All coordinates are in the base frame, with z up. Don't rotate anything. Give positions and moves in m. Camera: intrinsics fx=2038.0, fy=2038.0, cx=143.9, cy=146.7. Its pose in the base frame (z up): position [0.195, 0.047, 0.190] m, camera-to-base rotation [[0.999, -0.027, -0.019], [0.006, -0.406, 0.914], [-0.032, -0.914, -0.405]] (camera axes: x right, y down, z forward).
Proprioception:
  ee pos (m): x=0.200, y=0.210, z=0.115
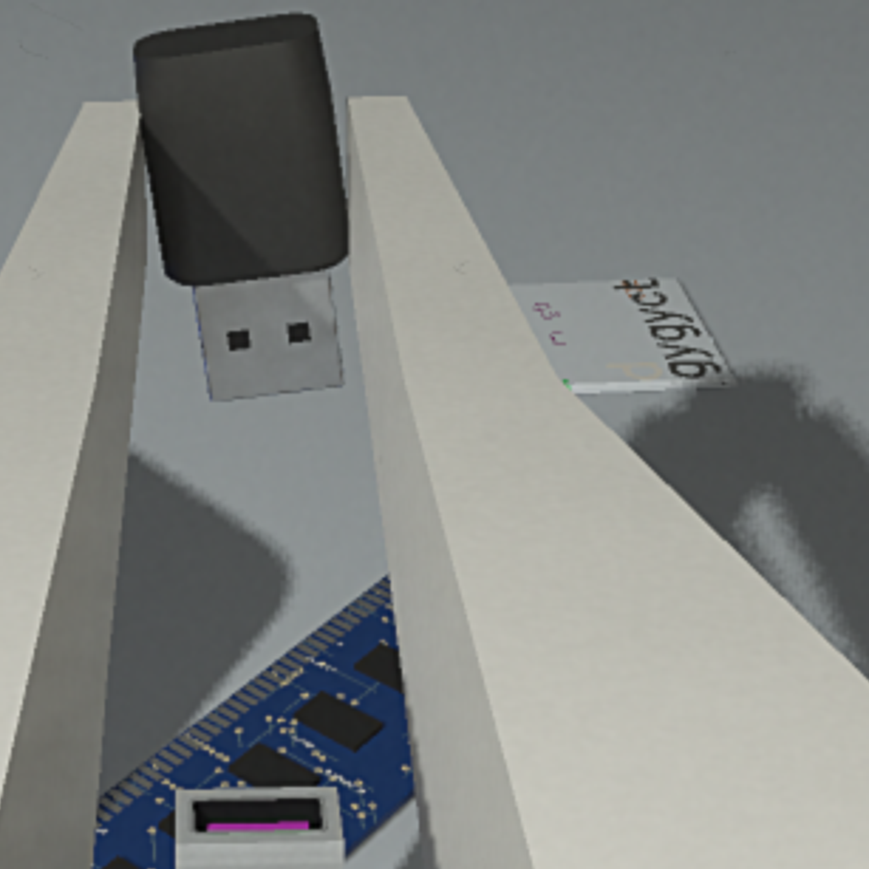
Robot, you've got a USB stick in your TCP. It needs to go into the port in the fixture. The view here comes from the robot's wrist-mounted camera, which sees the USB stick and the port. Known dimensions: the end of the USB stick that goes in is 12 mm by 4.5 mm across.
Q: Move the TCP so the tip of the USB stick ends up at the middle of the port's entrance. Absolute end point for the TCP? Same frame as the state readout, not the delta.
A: x=0.198, y=0.205, z=0.071
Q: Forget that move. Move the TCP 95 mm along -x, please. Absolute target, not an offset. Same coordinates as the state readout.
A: x=0.105, y=0.210, z=0.115
